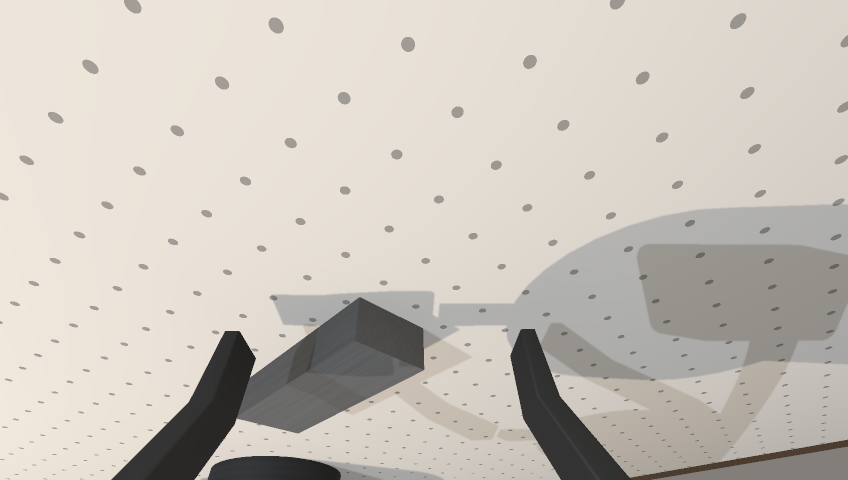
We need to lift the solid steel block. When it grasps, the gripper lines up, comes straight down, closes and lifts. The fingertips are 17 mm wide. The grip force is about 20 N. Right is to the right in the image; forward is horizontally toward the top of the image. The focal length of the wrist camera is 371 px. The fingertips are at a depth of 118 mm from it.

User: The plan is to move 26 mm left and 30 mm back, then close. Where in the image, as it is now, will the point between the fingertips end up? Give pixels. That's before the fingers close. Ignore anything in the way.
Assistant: (320, 386)

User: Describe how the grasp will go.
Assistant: It's held firmly, and lifts cleanly.

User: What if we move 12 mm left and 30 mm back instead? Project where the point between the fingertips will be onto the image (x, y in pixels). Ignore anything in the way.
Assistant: (356, 386)
